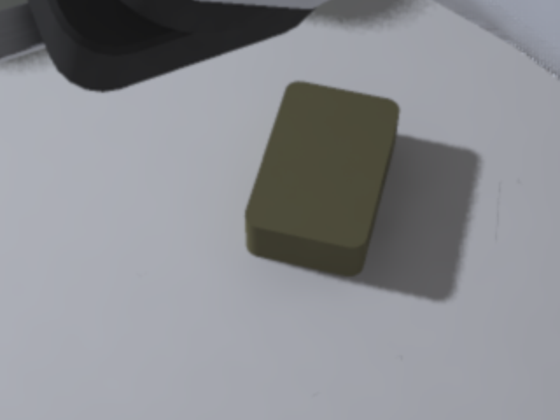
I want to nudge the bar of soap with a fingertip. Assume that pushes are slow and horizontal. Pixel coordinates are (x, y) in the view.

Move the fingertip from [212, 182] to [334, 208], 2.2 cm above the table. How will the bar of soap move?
It slides, and turns counterclockwise by about 40° (seen from above).
